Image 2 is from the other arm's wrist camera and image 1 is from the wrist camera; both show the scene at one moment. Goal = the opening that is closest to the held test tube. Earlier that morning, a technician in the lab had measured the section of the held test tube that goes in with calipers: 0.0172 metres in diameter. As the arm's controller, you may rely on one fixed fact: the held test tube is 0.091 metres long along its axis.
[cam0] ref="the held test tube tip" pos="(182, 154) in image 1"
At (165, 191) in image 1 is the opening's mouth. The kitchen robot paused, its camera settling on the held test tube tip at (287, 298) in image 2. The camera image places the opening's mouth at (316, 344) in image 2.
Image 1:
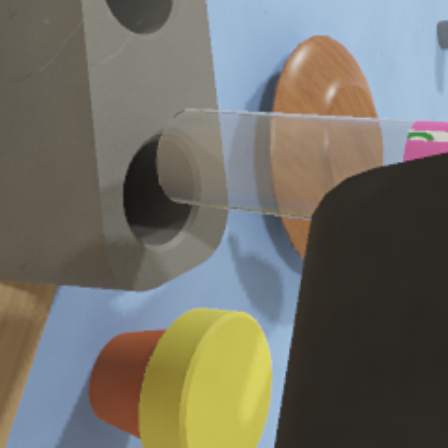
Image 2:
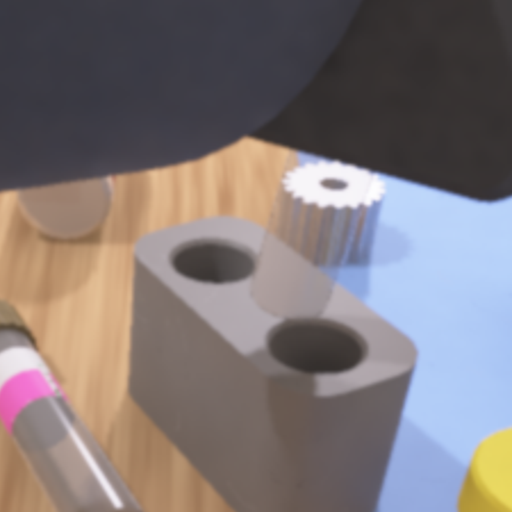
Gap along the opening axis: 8.8 mm

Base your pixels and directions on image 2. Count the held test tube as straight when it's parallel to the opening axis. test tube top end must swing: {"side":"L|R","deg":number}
{"side":"L","deg":7.6}

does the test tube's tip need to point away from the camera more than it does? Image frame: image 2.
no

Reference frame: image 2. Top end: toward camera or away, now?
toward
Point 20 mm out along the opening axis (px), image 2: (331, 264)
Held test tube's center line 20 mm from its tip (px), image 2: (313, 218)

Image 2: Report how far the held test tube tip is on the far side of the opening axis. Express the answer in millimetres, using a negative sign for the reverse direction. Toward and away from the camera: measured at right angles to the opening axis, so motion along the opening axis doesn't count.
3.2

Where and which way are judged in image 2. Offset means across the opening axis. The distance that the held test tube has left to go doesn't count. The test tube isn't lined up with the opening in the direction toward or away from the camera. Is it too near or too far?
Too far

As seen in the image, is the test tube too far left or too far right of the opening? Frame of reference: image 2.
Too far left

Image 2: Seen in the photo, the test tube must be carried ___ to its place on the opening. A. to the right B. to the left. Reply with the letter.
A
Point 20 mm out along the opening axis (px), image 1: (248, 189)
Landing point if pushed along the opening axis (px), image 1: (147, 156)
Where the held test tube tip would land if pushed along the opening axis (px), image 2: (281, 332)
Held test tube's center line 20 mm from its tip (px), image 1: (277, 163)

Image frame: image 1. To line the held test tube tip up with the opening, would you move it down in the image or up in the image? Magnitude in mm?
6.8 mm down

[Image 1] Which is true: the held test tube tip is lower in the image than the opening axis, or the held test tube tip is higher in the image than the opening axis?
Higher
